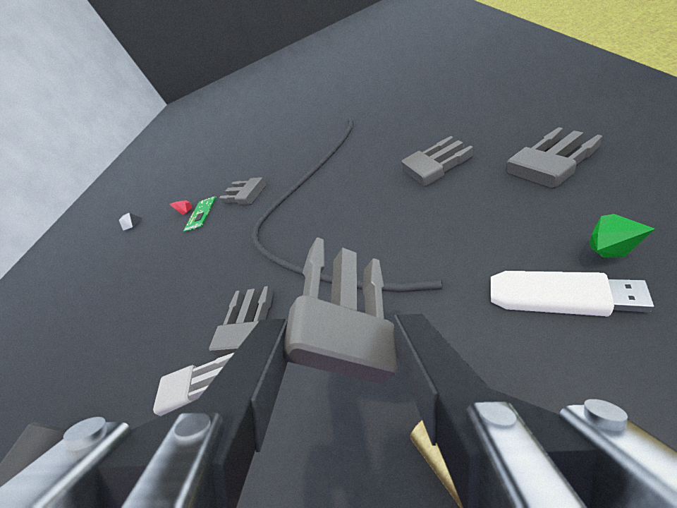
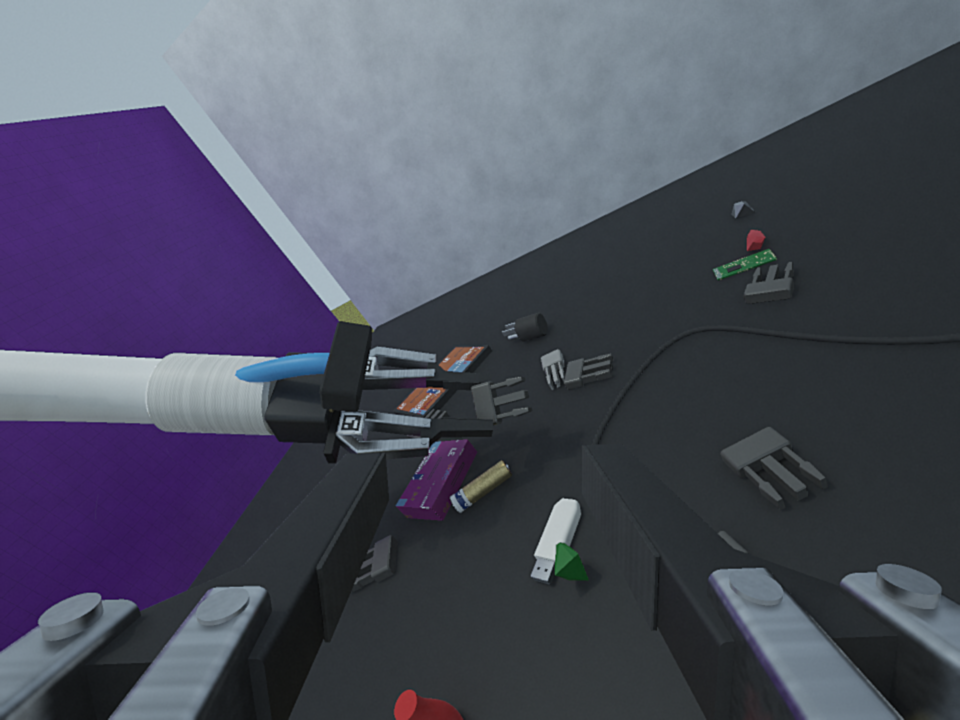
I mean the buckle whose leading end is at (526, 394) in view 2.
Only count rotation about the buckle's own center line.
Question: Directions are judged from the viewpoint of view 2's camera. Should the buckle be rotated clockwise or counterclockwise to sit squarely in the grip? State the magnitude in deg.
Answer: clockwise, 27 degrees
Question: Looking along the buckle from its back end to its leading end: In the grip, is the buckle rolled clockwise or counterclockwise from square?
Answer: clockwise
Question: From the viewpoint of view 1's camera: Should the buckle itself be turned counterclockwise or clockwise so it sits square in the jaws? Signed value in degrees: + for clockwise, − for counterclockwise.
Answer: -27
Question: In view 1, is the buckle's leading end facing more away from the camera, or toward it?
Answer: away
